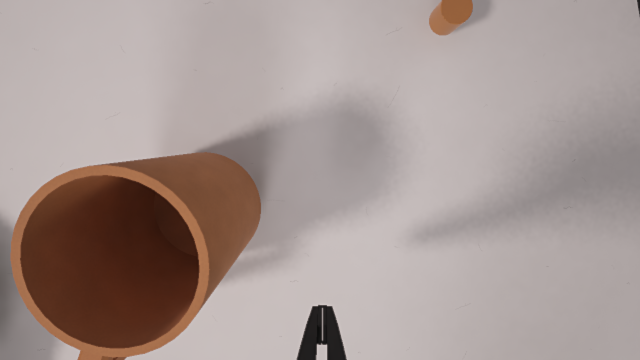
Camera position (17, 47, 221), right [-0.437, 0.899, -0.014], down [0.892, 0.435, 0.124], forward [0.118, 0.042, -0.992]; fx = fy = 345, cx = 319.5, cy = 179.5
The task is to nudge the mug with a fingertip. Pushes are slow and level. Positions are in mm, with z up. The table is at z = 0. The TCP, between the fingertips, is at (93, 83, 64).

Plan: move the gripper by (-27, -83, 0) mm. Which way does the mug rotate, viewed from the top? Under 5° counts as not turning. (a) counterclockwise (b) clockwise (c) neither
a
